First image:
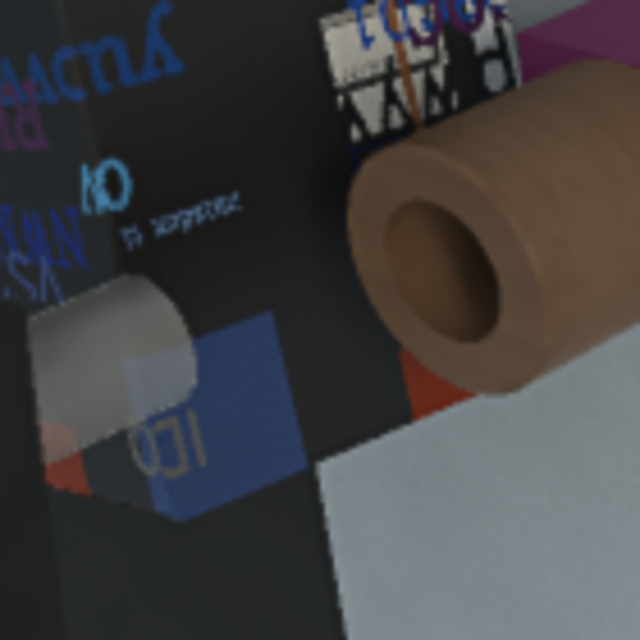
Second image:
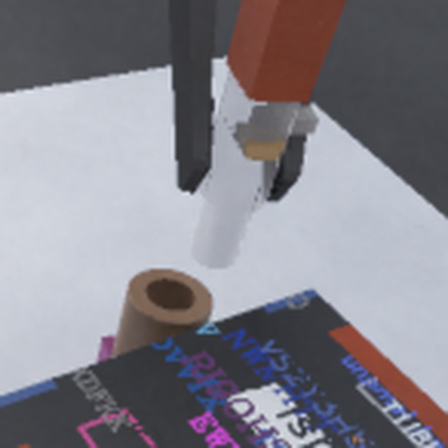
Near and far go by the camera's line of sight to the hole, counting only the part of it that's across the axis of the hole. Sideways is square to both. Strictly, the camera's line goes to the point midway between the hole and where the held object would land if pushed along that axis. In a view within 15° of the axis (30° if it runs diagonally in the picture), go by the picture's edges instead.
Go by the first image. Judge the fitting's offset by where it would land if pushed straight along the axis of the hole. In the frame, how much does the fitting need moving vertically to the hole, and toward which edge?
5.6 mm, toward the bottom edge
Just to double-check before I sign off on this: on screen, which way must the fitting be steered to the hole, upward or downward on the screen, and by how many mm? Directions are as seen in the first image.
Downward, 5.6 mm
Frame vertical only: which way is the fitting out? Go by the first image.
Toward the top
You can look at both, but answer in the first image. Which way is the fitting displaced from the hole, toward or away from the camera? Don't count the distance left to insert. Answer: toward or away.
away
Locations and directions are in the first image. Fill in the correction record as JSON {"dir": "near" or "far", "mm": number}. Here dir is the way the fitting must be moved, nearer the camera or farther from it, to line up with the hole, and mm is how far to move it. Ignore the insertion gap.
{"dir": "near", "mm": 10.8}
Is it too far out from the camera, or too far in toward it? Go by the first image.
Too far out from the camera, 10.8 mm.
